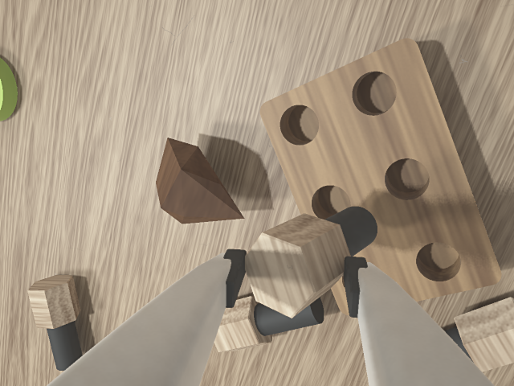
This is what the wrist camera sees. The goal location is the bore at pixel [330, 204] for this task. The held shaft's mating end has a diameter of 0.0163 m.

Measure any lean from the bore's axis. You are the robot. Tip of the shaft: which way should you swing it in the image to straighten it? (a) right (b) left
b

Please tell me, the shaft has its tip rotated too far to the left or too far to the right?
Too far to the right.

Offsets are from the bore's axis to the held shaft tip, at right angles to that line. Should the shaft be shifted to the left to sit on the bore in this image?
Yes

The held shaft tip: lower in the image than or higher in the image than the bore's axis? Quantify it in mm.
lower, 3.7 mm

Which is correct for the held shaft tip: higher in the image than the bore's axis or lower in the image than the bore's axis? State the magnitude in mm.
lower, 3.7 mm

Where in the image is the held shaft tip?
(357, 226)

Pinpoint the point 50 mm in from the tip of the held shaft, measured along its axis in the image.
(285, 270)

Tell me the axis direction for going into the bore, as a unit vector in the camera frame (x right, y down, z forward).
[0.35, -0.23, 0.91]

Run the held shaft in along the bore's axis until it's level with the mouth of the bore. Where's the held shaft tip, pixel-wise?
(362, 216)

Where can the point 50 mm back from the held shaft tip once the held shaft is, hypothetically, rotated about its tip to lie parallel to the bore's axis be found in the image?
(331, 279)

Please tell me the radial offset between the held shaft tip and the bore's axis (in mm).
13.9 mm
